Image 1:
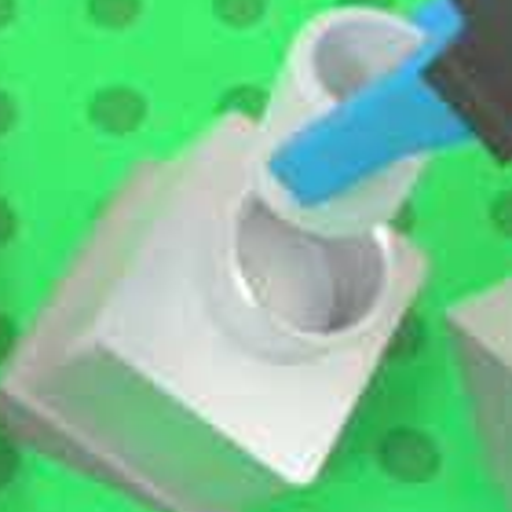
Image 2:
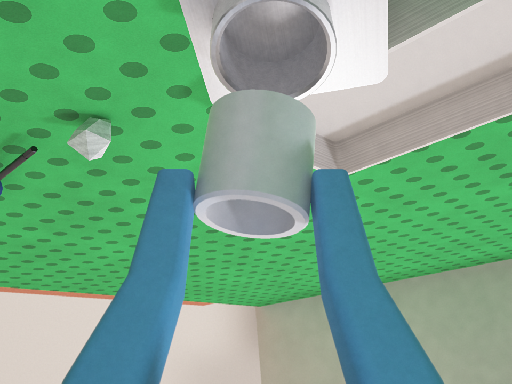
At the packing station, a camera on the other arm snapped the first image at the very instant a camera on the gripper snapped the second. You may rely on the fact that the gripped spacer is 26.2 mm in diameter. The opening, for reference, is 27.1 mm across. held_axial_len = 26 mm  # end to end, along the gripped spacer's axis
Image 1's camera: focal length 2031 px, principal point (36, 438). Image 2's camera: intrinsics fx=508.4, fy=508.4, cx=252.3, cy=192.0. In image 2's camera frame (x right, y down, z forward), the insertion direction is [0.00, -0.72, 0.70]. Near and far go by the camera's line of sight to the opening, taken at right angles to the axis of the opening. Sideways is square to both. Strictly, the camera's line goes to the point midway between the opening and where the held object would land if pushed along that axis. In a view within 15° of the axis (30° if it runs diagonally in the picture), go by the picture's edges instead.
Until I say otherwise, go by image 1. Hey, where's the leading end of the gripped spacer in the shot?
(325, 172)
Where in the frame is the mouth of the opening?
(315, 253)
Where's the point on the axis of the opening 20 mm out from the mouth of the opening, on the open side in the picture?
(375, 217)
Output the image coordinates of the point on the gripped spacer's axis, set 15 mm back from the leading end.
(354, 113)
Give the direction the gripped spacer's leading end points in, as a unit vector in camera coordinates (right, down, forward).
[-0.18, 0.50, 0.84]
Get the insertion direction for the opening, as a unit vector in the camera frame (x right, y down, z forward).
[-0.35, 0.21, 0.91]
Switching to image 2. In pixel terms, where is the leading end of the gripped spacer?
(262, 122)
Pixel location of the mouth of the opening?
(273, 54)
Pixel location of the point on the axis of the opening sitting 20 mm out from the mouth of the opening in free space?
(275, 102)
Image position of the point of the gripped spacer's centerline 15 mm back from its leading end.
(255, 176)
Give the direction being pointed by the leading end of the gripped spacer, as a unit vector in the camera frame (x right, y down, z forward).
[0.12, -0.90, 0.42]
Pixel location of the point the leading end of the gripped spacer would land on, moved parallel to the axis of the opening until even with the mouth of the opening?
(261, 88)
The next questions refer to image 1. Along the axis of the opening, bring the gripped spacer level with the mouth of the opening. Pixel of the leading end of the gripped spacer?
(285, 200)
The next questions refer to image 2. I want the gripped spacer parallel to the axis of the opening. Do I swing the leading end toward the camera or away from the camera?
Away
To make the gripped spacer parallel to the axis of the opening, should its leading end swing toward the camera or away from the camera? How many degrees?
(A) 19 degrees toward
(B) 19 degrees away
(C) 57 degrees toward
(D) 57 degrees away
B
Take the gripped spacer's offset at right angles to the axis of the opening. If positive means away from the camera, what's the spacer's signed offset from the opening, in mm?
+9.9 mm
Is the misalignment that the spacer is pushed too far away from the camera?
Yes
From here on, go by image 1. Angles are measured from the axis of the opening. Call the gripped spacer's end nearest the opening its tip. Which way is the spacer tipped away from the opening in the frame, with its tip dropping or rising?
dropping
